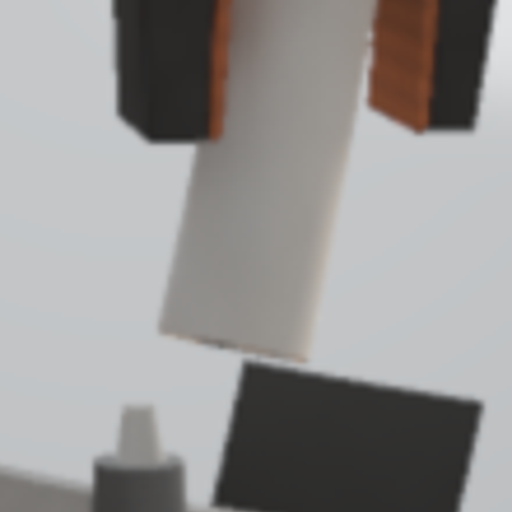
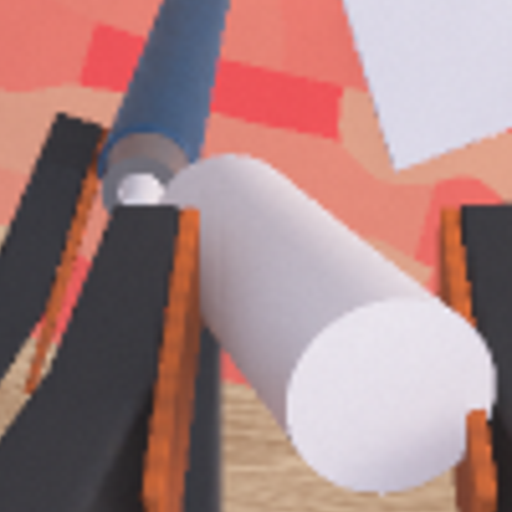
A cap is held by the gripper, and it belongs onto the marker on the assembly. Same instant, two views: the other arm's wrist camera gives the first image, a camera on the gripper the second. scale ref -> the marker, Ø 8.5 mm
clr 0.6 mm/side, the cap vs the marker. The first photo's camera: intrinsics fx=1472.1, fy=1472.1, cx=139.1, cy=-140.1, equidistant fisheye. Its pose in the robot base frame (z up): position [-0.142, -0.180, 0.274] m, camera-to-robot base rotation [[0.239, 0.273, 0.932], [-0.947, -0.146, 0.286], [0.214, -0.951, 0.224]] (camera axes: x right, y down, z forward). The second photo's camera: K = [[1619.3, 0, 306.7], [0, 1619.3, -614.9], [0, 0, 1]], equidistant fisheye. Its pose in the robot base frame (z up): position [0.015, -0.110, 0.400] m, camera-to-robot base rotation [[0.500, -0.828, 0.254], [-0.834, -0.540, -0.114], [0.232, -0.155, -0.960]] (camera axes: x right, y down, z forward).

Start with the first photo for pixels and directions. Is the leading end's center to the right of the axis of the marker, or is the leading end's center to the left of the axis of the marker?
Right

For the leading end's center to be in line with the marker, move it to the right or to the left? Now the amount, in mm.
Left, 7.9 mm

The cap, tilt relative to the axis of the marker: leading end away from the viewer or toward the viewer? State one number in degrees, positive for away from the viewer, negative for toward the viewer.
-9

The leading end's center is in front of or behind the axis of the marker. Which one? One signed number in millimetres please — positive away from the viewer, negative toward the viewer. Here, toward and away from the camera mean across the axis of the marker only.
2.8

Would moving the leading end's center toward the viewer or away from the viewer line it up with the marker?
Toward

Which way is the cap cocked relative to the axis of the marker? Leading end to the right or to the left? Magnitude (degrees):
Left, 12 degrees

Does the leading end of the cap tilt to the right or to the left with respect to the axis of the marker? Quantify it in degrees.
Left, 12 degrees
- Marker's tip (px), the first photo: [139, 404]
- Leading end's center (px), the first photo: [232, 348]
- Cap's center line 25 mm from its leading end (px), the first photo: [288, 71]
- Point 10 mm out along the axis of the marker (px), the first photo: [138, 287]
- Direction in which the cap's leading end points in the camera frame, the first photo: [-0.21, 0.92, -0.33]
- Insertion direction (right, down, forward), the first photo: [0.00, 0.98, -0.20]
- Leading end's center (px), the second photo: [226, 224]
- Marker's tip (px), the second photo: [136, 209]
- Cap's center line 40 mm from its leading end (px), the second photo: [357, 362]
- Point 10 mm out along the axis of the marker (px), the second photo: [126, 244]
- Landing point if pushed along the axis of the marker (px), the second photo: [228, 209]
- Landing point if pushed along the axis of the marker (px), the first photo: [232, 398]

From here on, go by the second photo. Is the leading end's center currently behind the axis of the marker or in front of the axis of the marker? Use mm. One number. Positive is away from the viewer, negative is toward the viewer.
-1.7

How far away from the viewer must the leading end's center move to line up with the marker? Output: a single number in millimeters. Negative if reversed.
1.7
